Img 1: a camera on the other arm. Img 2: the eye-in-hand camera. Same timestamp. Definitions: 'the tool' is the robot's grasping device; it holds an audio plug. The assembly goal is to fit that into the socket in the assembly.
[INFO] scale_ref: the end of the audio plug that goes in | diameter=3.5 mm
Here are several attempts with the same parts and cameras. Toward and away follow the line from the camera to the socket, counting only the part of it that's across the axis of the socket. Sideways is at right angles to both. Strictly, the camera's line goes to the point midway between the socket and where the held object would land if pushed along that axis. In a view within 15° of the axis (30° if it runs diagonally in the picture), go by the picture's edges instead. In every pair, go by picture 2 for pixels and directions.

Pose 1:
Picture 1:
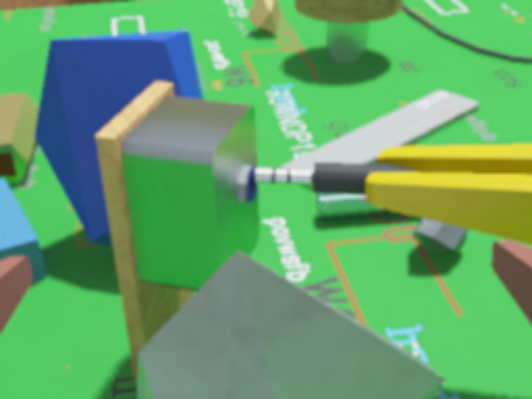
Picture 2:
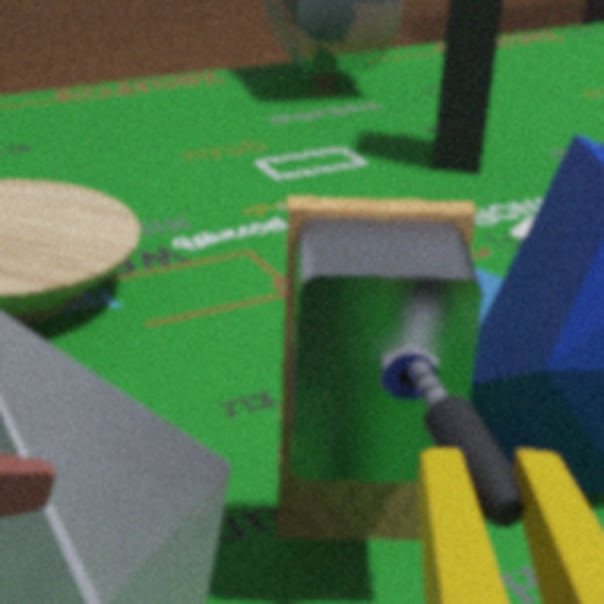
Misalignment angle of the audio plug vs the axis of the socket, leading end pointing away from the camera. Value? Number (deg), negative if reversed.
-4
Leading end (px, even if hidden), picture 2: [417, 367]
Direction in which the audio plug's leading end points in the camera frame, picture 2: [-0.23, -0.55, 0.80]
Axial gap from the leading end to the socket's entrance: 0.4 mm

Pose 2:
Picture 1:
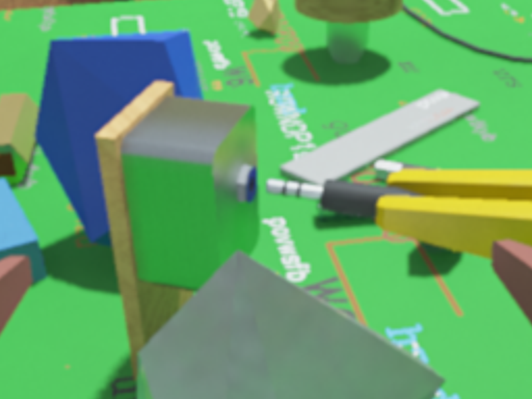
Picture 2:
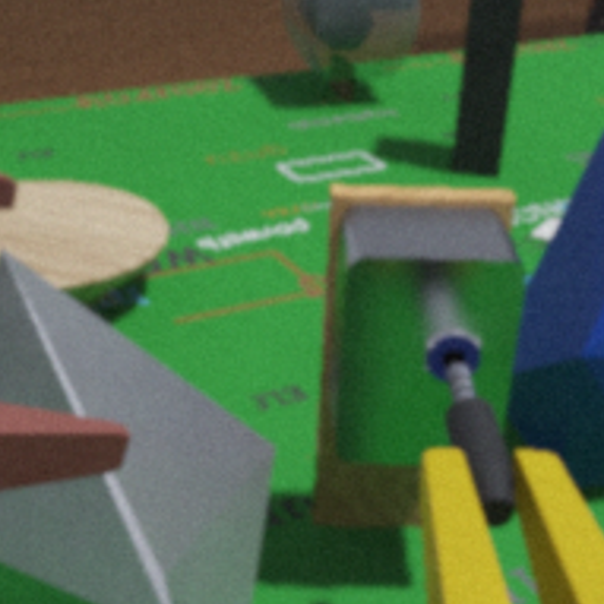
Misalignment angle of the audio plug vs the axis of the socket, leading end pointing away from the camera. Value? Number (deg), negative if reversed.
0
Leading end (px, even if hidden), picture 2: [456, 370]
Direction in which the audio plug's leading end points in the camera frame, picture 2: [-0.02, -0.53, 0.84]
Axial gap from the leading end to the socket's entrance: 3.8 mm

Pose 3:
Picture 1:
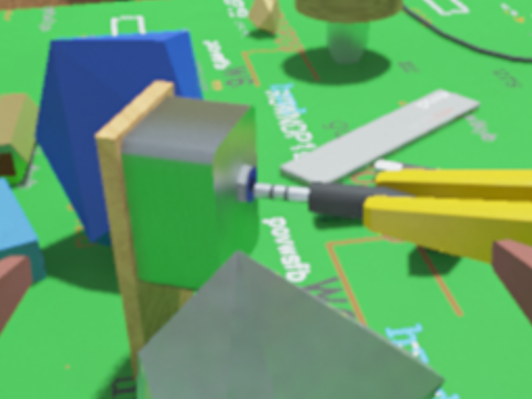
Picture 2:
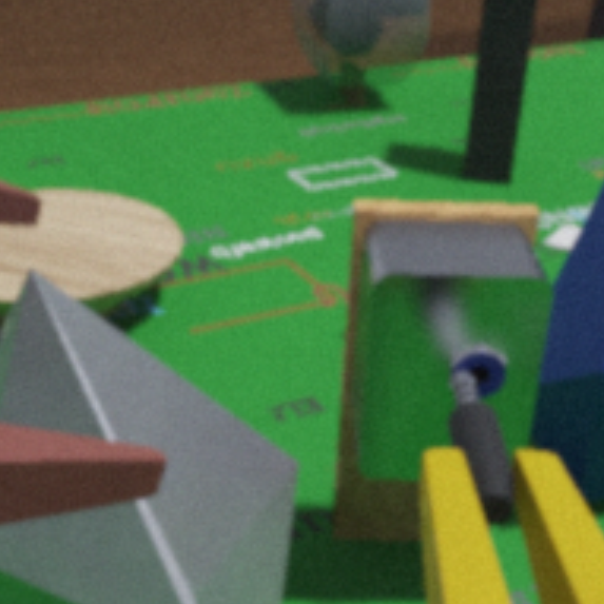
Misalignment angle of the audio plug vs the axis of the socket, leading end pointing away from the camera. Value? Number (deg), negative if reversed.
4
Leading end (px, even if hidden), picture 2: [462, 379]
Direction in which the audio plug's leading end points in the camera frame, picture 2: [0.01, -0.49, 0.87]
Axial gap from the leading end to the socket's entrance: 1.8 mm

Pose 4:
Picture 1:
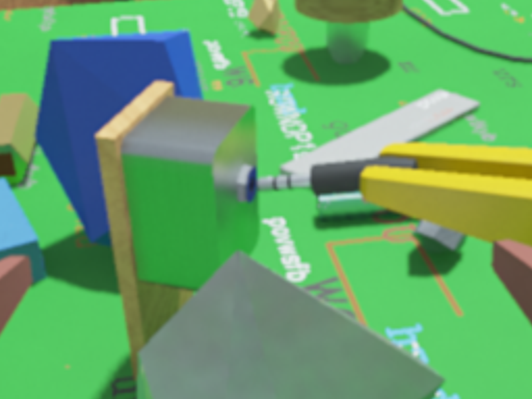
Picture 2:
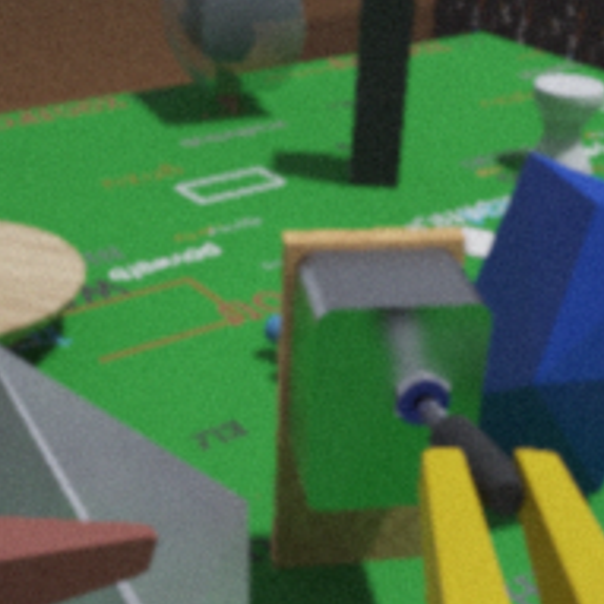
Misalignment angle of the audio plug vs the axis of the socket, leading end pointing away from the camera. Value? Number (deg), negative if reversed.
12
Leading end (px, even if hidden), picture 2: [426, 408]
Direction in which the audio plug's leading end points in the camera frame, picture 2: [-0.18, -0.32, 0.93]
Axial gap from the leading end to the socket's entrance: 1.8 mm

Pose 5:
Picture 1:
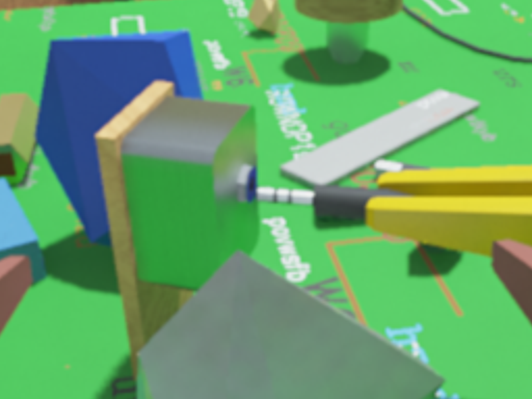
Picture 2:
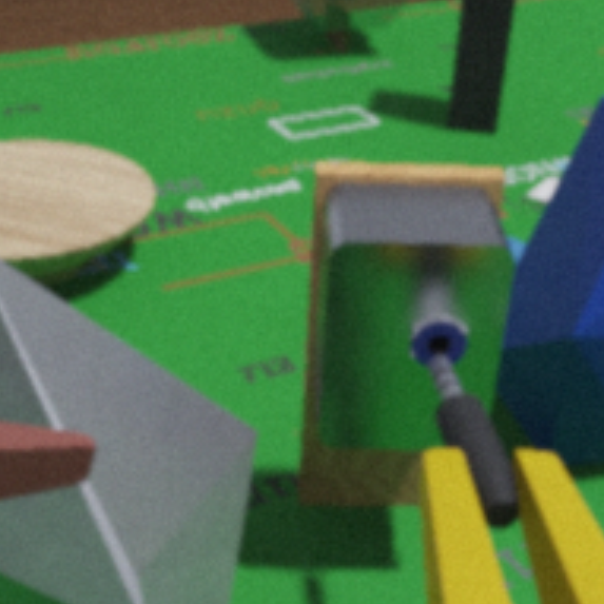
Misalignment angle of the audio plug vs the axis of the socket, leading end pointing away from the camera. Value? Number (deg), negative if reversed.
-2
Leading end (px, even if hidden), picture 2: [438, 363]
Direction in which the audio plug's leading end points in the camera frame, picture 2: [-0.12, -0.58, 0.81]
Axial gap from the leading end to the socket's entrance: 1.2 mm

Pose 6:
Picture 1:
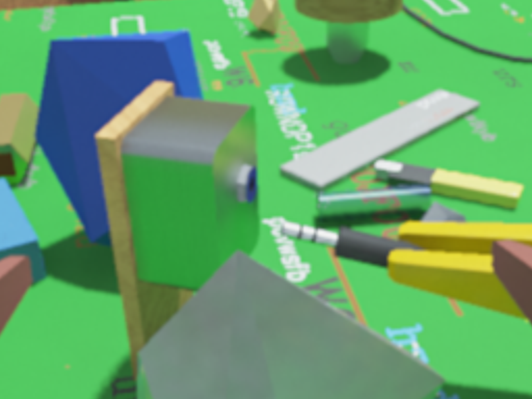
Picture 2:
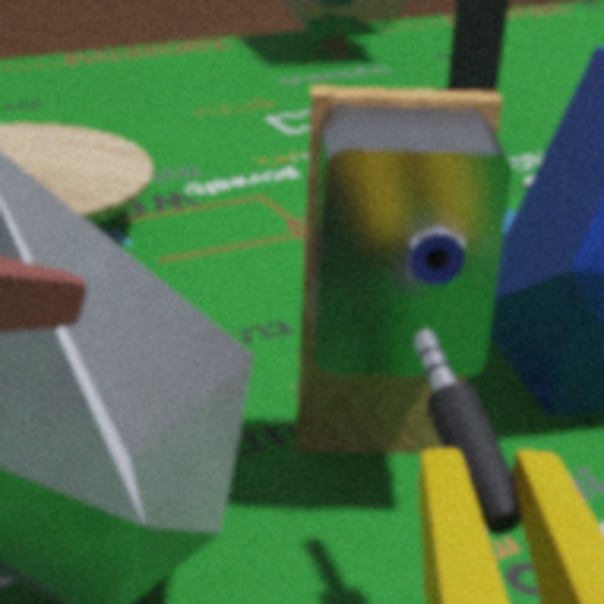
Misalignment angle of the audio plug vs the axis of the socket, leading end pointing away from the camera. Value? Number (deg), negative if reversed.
-17
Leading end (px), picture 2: [422, 337]
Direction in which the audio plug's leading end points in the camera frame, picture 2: [-0.22, -0.71, 0.67]
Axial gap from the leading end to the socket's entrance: 7.8 mm
